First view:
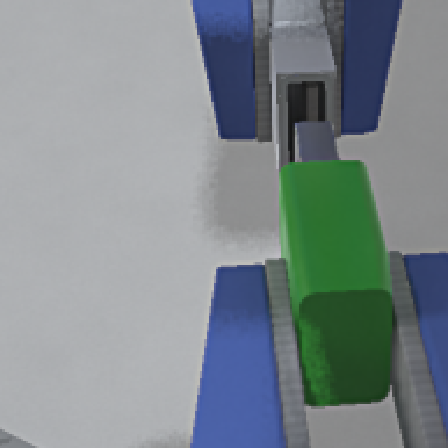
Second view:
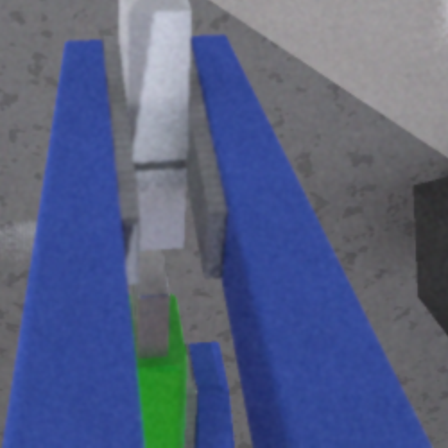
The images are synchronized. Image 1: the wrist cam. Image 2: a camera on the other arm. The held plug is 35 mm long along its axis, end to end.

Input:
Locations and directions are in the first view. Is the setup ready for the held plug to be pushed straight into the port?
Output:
Yes. It's lined up and straight, so guide it straight in.
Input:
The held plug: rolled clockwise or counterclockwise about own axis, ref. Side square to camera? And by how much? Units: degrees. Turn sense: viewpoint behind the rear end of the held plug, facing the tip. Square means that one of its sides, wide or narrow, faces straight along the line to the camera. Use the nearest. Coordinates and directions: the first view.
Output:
7.9° clockwise
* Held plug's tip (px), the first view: [313, 164]
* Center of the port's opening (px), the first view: [306, 124]
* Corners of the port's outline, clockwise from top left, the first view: [286, 82], [325, 80], [325, 165], [288, 167]
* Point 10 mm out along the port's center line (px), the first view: [314, 166]
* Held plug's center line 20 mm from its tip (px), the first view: [330, 260]
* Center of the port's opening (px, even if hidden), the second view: [150, 213]
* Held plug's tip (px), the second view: [149, 266]
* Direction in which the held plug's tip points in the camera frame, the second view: [0.02, -0.89, -0.46]
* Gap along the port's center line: 9.6 mm
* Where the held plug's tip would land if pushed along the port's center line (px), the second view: [150, 213]
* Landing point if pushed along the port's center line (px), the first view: [306, 124]
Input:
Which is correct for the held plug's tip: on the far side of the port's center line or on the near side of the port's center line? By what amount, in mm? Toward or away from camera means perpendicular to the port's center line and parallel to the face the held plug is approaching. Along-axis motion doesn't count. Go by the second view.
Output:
0.0 mm
